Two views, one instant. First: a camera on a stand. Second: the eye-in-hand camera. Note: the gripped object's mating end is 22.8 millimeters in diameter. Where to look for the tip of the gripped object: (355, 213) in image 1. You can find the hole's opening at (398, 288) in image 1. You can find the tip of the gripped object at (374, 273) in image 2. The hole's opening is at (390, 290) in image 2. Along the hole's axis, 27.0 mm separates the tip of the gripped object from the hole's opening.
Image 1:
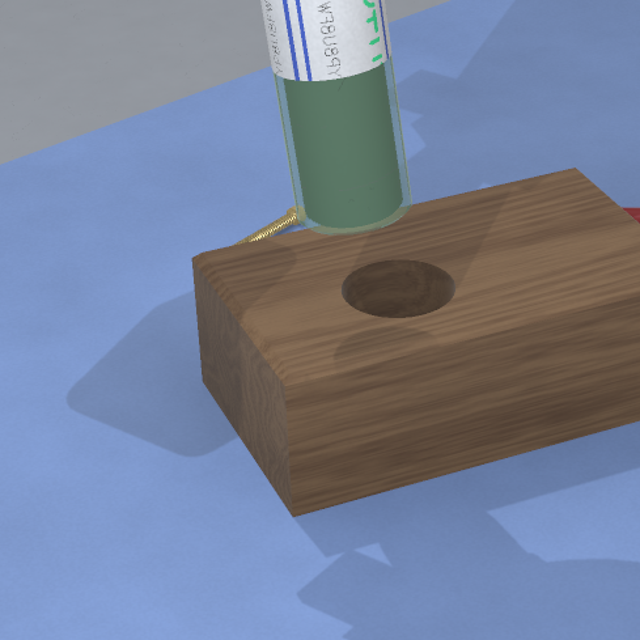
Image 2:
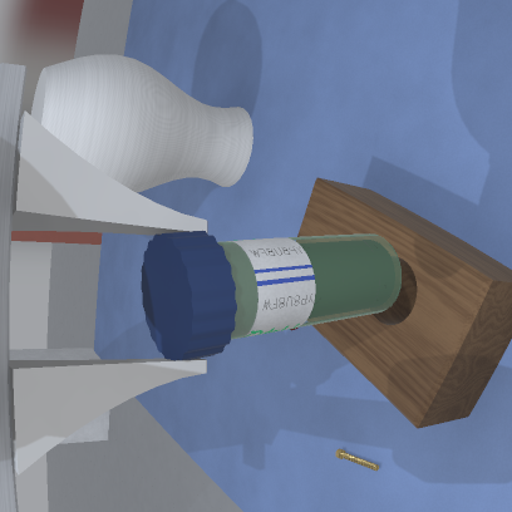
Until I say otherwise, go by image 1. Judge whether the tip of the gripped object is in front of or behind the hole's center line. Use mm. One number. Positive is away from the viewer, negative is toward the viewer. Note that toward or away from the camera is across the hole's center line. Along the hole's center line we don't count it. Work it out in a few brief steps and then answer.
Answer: Image 1: leading end at (355, 213), hole at (398, 288)
Image 2: leading end at (374, 273), hole at (390, 290)
Let g be the gap along the axis, d the offset away from image 1's camera, and s the offset to the right in image 1
s ≈ -8.3 mm
In image 1 it looks 14.9 mm out along the axis: 0.86 g + 0.51 d + 0.01 s = 14.9
In image 2 it looks -4.7 mm across the axis (down is positive): 0.67 d - 0.74 s = -4.7
Solving: g = 27.0 mm, d = -16.2 mm
So: -16.2
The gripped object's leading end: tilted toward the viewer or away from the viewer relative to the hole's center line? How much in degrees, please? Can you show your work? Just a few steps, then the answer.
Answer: Leading end at (355, 213)
30 mm back along its center line: (333, 68)
If it were straight, that would be at (350, 72)
The difference has a component of 5.8 px away from the viewer
At about 2.22 px/mm, that's 5.8 / 2.22 = 2.6 mm
Its back end leans asin(2.6 / 30) = 5° that way, so its leading end points toward the viewer
So: 5 degrees toward
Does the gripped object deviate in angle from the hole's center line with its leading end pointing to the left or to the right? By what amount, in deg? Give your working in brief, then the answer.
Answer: Leading end at (355, 213)
30 mm back along its center line: (333, 68)
If it were straight, that would be at (350, 72)
The difference has a component of 17.1 px to the left
At about 5.3 px/mm, that's 17.1 / 5.3 = 3.2 mm
Its back end leans asin(3.2 / 30) = 6° that way, so its leading end points to the right
So: 6 degrees right
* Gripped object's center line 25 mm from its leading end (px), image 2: (307, 280)
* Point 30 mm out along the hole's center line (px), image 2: (326, 286)
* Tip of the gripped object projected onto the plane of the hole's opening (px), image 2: (430, 278)
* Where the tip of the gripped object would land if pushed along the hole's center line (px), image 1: (359, 329)
